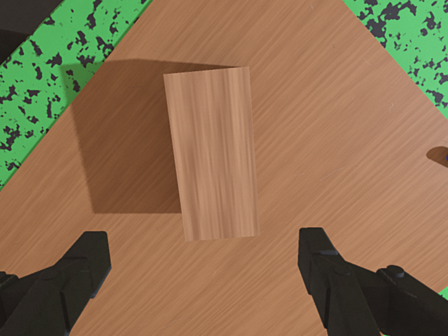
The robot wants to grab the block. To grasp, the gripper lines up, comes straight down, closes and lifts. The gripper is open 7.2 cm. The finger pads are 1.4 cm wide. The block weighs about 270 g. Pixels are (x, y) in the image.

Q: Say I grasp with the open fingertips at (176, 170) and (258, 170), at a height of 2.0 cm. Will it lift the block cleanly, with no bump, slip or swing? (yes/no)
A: yes
